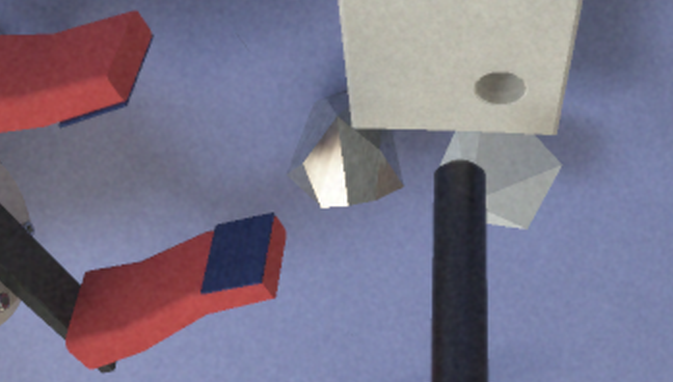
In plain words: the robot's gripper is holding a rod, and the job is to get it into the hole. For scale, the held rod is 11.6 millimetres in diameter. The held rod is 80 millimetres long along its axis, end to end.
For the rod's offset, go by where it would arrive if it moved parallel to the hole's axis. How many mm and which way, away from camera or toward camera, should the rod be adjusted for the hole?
2.5 mm toward the camera.

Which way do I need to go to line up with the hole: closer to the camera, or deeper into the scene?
Closer to the camera.

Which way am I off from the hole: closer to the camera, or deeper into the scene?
Deeper into the scene.

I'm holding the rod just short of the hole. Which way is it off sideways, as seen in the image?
Left.

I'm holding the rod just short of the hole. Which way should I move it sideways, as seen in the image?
Right.
